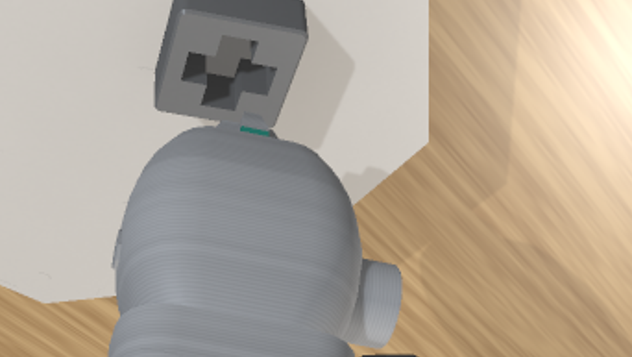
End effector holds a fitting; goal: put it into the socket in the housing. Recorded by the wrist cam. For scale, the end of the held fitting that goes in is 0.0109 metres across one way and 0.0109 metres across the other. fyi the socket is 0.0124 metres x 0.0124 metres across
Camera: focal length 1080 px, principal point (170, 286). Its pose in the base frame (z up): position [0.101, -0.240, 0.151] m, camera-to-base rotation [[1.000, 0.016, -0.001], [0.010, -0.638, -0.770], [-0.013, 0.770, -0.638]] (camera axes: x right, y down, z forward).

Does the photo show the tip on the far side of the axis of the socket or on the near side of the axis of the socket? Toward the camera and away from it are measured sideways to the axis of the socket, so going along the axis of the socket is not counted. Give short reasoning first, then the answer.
Tip at (245, 130), socket at (228, 74)
Gap along the axis ≈ 10.5 mm
Pushed straight in, it lands at (243, 78)
Its miss has a component of 5.0 px to the far side
Scale that way ≈ 5.74 px/mm
Offset = 5.0 / 5.74 = 0.9 mm
Final answer: Far side
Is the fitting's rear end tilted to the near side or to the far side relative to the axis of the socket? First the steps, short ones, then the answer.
Tip at (245, 130)
30 mm back along its center line: (233, 319)
If it were straight, that would be at (254, 309)
The difference has a component of 10.2 px to the far side
At about 5.41 px/mm, that's 10.2 / 5.41 = 1.9 mm
Its rear end leans asin(1.9 / 30) = 4° that way, so its tip points to the near side
Final answer: Far side
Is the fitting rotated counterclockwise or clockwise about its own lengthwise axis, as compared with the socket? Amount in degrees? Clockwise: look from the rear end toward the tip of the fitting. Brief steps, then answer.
Across its tip, its midline runs from (221, 125) to (270, 135)
Matched to the socket, that would run from (221, 125) to (270, 135)
So it's rolled about 0°
Final answer: 0°
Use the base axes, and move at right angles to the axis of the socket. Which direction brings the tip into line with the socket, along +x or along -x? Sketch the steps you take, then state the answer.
Move right ≈ -2.0 mm, along [1.00, 0.09, 0.00]
Move to the far side ≈ -0.9 mm, along [0.09, -1.00, 0.00]
x: -2.0 × 1.0 + -0.9 × 0.09 = -2.1 mm
Final answer: -x
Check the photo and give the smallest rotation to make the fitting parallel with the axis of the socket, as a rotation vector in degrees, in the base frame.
[-4, 4, 0]
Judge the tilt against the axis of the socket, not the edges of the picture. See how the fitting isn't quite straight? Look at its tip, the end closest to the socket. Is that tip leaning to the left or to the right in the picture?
Right
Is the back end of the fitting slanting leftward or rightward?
It slants leftward.
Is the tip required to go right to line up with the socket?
No
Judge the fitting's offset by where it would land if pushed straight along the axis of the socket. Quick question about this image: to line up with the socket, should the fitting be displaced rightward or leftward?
It should be displaced leftward.
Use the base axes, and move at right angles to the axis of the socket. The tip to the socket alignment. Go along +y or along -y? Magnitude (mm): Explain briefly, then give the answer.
Move right ≈ -2.0 mm, along [1.00, 0.09, 0.00]
Move to the far side ≈ -0.9 mm, along [0.09, -1.00, 0.00]
y: -2.0 × 0.09 + -0.9 × -1.0 = 0.7 mm
Final answer: +y, 0.7 mm
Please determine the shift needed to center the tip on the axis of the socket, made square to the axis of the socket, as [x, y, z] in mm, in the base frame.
[-2.0, 0.7, 0.0]
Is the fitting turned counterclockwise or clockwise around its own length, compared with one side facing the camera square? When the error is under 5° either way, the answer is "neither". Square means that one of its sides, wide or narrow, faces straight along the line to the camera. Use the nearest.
Clockwise
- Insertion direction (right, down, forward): [0.01, -0.77, 0.64]
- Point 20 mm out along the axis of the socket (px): (232, 177)
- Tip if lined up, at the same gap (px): (230, 126)
